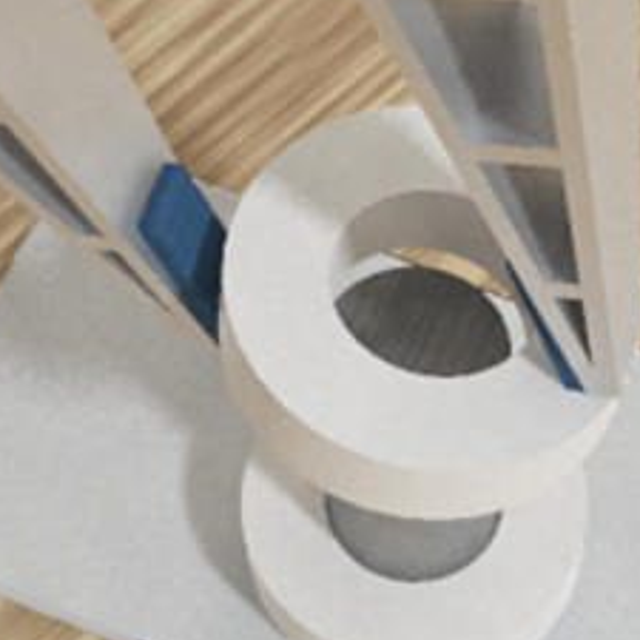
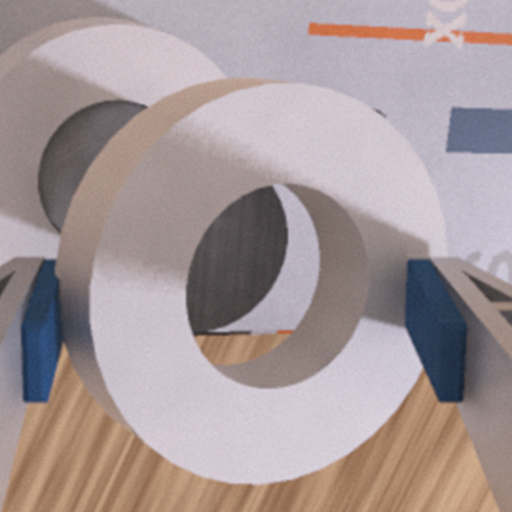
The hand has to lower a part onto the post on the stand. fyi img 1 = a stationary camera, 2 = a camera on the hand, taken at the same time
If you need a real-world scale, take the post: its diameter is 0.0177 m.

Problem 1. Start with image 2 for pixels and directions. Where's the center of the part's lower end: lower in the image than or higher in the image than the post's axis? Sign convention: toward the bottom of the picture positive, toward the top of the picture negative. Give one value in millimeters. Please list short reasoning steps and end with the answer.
Leading end at (234, 269), post at (202, 244)
Gap along the axis ≈ 5.2 mm
Pushed straight on, it lands at (215, 254)
Its miss has a component of 10.8 px toward the bottom of the picture
Scale that way ≈ 10.02 px/mm
Offset = 10.8 / 10.02 = 1.1 mm
=> 1.1
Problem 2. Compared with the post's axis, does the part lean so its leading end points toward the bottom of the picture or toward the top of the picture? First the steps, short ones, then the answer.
Leading end at (234, 269)
10 mm back along its center line: (287, 290)
If it were straight, that would be at (276, 300)
The difference has a component of 9.0 px toward the top of the picture
At about 11.08 px/mm, that's 9.0 / 11.08 = 0.8 mm
Its tail end leans asin(0.8 / 10) = 5° that way, so its leading end points toward the bottom of the picture
=> Down
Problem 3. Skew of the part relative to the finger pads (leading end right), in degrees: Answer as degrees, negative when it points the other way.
-25
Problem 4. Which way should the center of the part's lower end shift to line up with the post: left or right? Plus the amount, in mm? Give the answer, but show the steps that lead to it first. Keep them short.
Leading end at (234, 269), post at (202, 244)
Gap along the axis ≈ 5.2 mm
Pushed straight on, it lands at (215, 254)
Its miss has a component of 12.7 px right
Scale that way ≈ 9.85 px/mm
Offset = 12.7 / 9.85 = 1.3 mm
=> Left, 1.3 mm
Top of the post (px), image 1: (413, 352)
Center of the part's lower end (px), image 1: (423, 337)
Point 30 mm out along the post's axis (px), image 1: (411, 160)
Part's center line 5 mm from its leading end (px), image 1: (431, 306)
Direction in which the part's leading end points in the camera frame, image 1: [-0.14, 0.36, 0.92]
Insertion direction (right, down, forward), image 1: [-0.01, 0.33, 0.95]
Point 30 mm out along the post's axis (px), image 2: (335, 345)
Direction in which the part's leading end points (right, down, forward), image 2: [-0.43, -0.14, 0.89]
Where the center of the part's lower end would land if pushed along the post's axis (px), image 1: (423, 367)
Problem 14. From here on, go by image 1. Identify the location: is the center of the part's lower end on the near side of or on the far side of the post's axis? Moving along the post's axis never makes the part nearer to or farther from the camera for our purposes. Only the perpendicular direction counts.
Near side
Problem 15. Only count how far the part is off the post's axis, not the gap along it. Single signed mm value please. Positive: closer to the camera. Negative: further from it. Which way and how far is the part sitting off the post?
1.4
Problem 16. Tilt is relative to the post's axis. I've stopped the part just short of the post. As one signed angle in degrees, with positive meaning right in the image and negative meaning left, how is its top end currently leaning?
8°
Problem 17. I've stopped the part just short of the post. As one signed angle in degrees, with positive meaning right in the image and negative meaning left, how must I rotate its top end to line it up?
-8°
